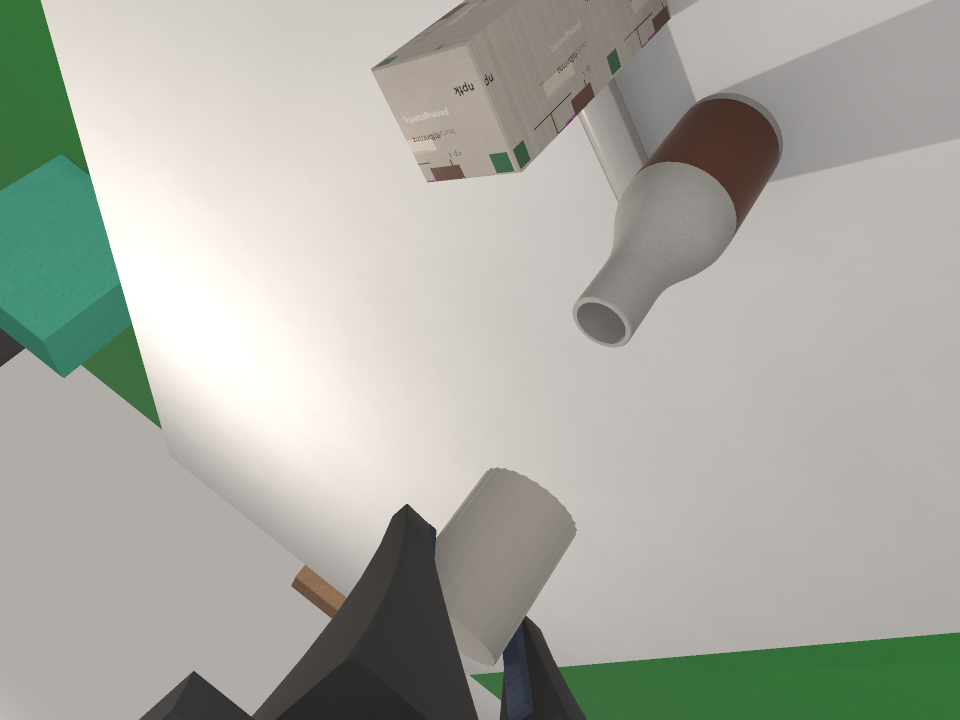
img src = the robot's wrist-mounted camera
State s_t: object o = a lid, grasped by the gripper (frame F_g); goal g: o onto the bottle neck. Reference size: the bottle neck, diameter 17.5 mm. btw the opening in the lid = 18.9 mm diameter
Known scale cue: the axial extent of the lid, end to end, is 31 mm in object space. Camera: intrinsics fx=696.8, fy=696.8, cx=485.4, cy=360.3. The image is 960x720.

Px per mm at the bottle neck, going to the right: 3.8
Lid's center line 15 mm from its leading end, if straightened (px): (492, 560)
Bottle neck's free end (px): (600, 323)
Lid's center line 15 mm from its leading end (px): (491, 560)
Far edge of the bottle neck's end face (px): (590, 340)
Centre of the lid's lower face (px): (529, 504)
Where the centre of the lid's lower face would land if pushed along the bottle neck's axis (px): (639, 336)

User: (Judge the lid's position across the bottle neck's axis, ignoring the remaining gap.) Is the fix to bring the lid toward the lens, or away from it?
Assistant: Away from the lens, 4.3 mm.

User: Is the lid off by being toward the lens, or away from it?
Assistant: Toward the lens, 4.3 mm.

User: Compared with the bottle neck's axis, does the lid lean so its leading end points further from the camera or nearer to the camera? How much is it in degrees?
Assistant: 1° nearer
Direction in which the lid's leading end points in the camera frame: [0.56, -0.67, 0.50]
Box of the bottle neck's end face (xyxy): [571, 297, 631, 348]
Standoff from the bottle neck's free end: 56.3 mm
